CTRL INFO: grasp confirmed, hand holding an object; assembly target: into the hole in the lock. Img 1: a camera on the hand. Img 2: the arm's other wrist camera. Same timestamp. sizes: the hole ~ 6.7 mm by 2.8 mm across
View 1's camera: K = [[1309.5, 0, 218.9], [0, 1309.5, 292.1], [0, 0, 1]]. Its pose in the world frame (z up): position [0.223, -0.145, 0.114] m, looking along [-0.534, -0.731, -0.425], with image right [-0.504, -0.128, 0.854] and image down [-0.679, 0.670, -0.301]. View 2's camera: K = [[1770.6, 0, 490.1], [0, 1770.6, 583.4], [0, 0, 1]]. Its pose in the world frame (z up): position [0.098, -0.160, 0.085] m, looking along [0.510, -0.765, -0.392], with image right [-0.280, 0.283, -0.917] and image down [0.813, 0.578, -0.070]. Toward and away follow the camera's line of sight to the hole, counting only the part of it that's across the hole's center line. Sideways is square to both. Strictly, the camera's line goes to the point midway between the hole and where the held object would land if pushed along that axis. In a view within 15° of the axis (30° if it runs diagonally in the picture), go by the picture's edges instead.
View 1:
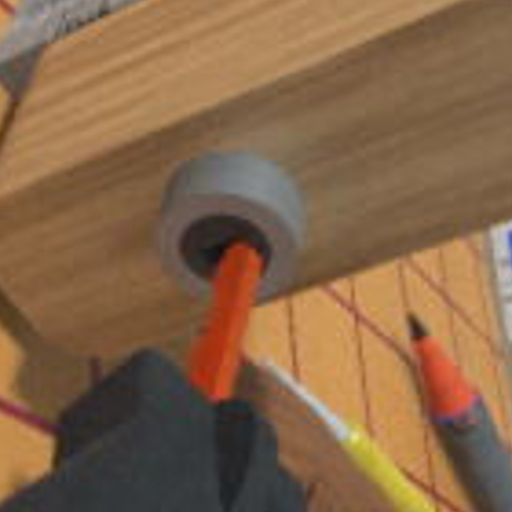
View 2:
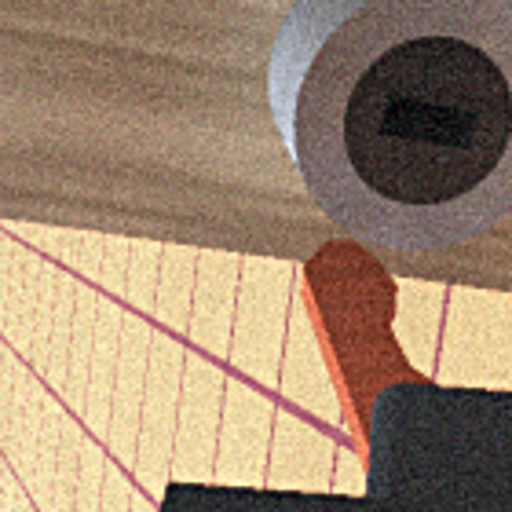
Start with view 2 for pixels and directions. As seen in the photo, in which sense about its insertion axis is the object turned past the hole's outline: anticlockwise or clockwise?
anticlockwise
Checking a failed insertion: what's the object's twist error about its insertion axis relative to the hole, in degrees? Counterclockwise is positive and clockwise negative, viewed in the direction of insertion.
12°
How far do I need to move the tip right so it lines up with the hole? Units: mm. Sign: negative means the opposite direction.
10
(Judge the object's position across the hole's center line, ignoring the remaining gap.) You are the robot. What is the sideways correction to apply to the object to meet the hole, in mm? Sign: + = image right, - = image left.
+10 mm
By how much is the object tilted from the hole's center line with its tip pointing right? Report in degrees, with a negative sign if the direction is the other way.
3
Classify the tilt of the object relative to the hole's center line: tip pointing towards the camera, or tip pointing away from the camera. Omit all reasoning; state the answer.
towards
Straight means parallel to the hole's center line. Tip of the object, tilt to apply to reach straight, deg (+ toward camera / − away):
-3°
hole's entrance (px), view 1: (225, 250)
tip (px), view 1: (241, 250)
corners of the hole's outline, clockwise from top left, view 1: (198, 251), (242, 234), (253, 249), (208, 265)
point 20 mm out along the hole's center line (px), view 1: (204, 359)
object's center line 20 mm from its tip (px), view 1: (212, 361)
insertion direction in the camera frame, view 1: [0.13, -0.67, 0.73]
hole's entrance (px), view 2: (429, 123)
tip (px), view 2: (339, 254)
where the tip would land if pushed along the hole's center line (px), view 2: (306, 190)
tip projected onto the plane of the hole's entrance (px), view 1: (250, 197)
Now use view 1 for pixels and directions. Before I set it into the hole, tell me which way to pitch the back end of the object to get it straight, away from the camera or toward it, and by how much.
Away from the camera by 3°
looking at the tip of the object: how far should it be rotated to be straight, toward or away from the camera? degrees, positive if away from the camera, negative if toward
-3°
